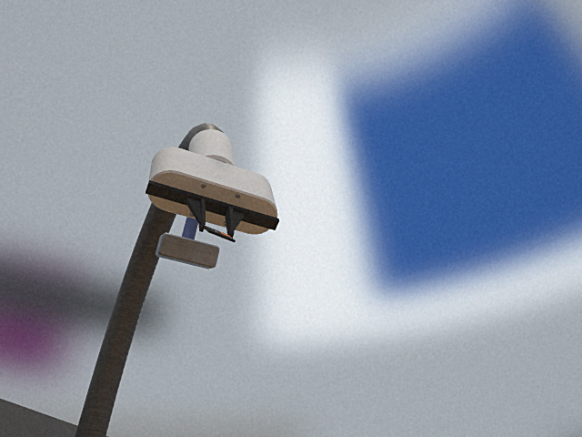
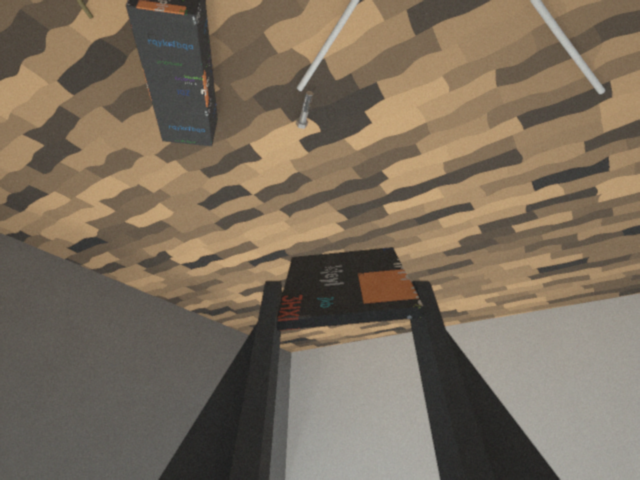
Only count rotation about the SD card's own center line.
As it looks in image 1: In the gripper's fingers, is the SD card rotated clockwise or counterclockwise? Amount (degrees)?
clockwise, 6.3°

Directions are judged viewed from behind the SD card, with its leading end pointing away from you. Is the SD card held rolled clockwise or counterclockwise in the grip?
counterclockwise

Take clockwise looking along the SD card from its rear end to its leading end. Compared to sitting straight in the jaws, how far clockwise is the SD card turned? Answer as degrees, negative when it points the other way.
-6.3

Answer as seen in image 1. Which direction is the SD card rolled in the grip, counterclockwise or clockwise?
clockwise
